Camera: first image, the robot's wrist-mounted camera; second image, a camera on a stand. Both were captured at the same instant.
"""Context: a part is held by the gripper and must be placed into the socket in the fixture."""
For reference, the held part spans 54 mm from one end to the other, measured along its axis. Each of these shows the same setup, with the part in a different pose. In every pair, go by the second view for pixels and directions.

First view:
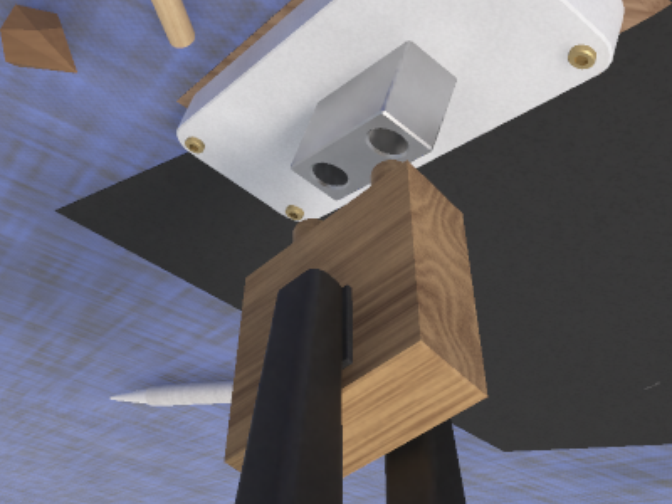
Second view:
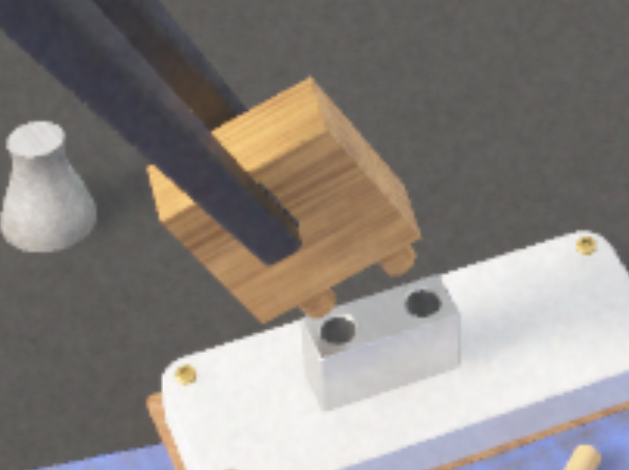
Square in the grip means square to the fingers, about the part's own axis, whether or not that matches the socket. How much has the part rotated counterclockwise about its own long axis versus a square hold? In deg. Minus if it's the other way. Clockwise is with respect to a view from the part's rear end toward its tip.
0

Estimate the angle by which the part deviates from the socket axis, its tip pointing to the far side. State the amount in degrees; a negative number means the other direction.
8

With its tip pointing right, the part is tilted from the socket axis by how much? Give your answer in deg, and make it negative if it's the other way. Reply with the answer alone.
26

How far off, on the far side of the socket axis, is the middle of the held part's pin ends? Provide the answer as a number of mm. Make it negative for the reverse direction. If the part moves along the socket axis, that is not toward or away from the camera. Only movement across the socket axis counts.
-1

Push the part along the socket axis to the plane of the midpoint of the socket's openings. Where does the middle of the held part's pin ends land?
[362, 320]

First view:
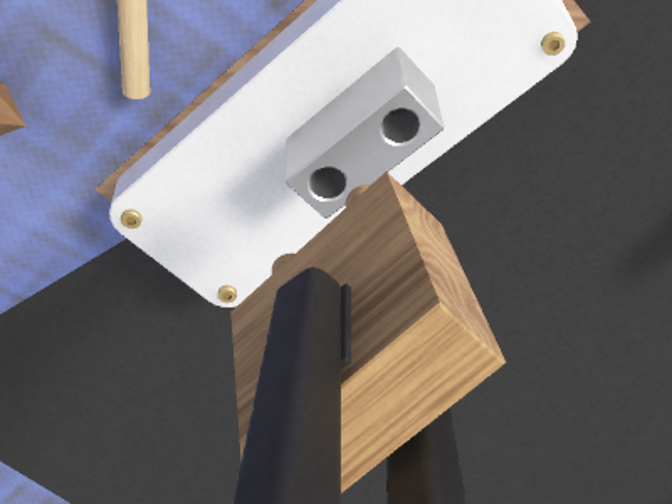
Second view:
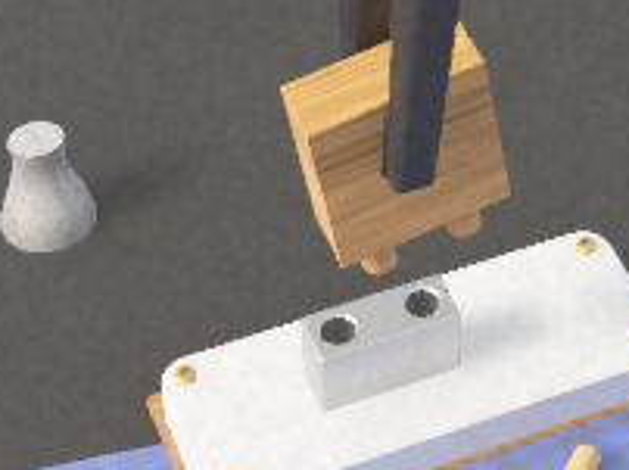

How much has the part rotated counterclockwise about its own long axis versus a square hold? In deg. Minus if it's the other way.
0

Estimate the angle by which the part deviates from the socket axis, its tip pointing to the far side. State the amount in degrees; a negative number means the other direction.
5

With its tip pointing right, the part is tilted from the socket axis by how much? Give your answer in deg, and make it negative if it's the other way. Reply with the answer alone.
8

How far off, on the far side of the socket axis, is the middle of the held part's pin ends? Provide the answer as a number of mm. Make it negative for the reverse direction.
2

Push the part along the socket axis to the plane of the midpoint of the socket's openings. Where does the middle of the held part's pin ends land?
[423, 308]

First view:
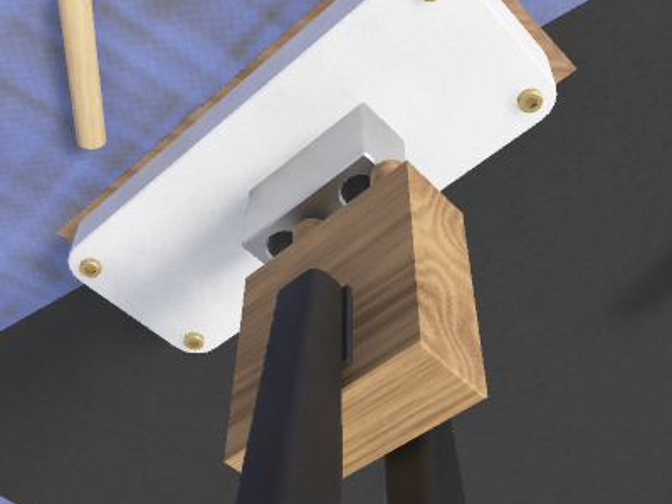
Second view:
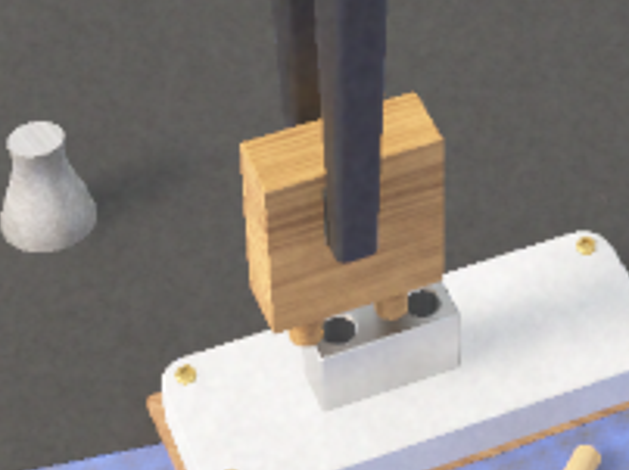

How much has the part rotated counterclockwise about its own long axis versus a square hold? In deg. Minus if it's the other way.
0

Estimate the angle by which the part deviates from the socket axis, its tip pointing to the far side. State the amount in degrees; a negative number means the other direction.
0

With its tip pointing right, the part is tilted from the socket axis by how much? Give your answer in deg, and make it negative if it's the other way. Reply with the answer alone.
0

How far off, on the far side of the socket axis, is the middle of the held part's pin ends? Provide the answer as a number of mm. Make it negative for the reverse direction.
-3

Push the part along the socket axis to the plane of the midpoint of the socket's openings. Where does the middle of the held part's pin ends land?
[348, 327]

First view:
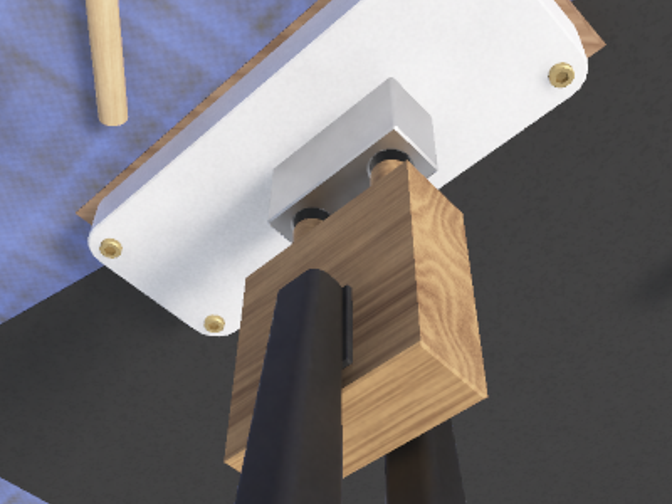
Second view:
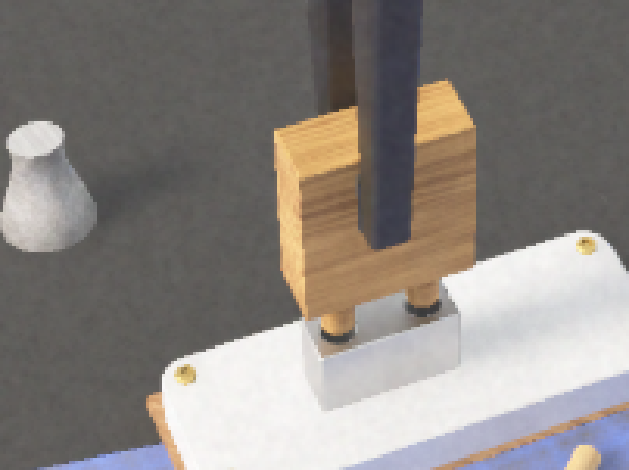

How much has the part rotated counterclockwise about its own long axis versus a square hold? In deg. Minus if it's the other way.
0

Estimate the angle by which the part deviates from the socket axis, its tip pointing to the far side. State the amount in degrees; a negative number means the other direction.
0

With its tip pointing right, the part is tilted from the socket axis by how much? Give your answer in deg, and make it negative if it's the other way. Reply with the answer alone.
0

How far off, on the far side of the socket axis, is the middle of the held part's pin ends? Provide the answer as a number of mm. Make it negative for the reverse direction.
0

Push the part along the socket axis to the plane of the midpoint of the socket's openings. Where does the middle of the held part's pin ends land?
[380, 315]
